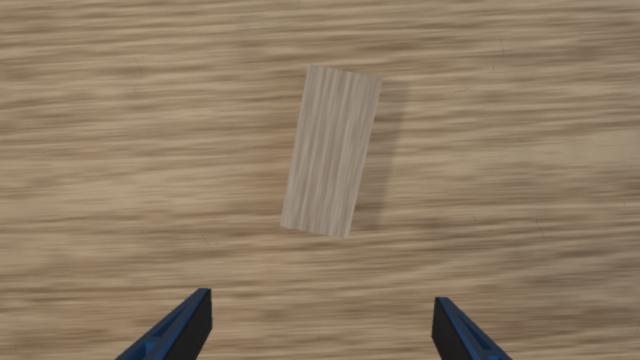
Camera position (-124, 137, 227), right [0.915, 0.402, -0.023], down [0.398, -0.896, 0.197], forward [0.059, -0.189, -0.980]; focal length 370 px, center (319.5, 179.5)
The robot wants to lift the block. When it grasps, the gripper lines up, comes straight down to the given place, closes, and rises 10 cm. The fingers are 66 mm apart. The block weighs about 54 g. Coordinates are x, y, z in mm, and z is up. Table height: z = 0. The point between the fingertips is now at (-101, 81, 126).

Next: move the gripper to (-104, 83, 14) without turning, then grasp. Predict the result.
It's held firmly, and lifts cleanly.

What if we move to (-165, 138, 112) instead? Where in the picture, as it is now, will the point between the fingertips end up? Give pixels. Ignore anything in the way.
(204, 43)

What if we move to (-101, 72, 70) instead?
(316, 259)

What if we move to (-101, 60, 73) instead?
(305, 285)

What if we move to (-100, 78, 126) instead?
(321, 319)

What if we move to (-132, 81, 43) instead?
(269, 201)
